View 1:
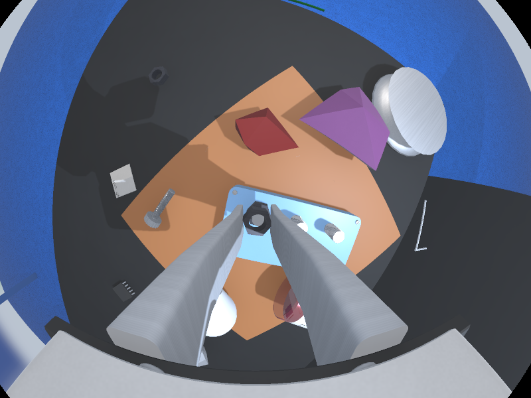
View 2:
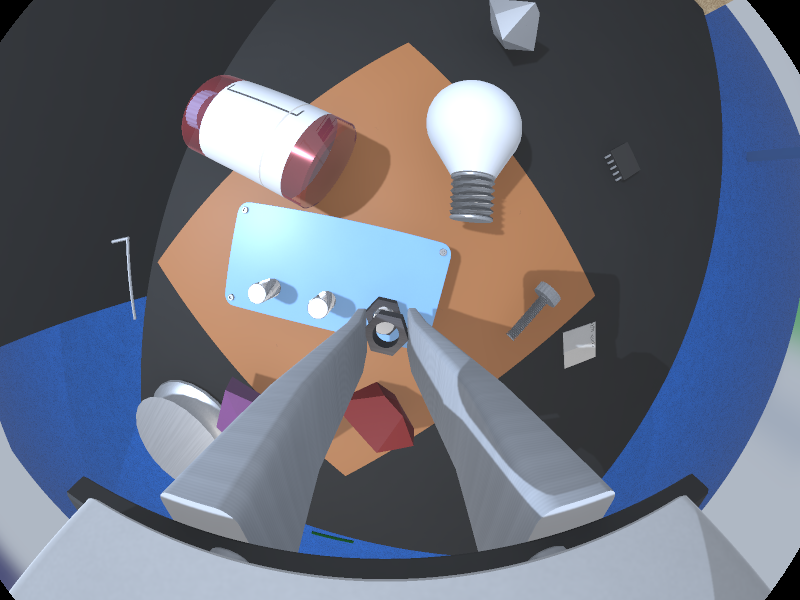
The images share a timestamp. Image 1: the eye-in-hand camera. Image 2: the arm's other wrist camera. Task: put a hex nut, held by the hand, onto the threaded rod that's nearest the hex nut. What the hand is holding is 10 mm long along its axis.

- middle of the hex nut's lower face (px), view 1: (255, 219)
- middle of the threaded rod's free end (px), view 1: (259, 219)
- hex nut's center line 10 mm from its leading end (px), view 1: (257, 222)
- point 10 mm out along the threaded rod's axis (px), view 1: (259, 223)
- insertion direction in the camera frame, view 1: [-0.01, -0.21, 0.98]
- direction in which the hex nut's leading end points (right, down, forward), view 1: [-0.15, -0.22, 0.96]
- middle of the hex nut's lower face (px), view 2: (388, 329)
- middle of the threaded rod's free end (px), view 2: (383, 324)
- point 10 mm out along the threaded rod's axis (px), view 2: (383, 329)
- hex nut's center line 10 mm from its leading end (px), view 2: (385, 335)
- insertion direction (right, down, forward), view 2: [-0.01, -0.22, 0.98]
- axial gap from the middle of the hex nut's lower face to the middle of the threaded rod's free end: 4.1 mm
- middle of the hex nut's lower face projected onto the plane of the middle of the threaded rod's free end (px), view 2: (388, 327)
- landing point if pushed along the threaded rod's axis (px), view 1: (255, 217)
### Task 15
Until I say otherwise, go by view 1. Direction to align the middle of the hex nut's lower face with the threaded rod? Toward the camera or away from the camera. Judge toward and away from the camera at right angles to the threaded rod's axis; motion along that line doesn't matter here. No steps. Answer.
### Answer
away
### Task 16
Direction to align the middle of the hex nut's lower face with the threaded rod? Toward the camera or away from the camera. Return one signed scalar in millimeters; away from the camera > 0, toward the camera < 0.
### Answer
+1.8
